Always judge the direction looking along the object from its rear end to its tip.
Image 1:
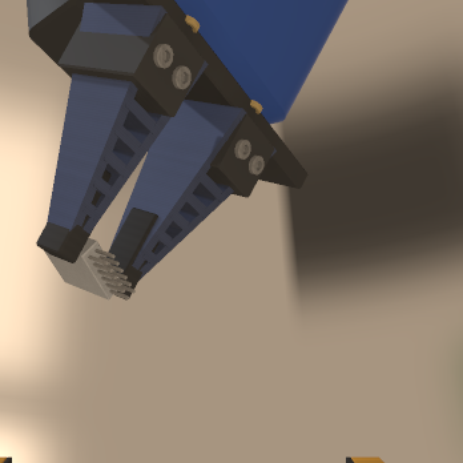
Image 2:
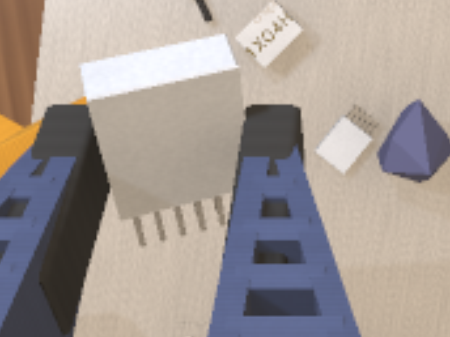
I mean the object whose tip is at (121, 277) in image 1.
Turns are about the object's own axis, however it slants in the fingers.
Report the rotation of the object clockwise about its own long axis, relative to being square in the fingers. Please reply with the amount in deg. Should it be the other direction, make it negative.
-20
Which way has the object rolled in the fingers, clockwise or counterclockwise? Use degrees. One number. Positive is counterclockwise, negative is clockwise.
+20
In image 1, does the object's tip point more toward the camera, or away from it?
Toward
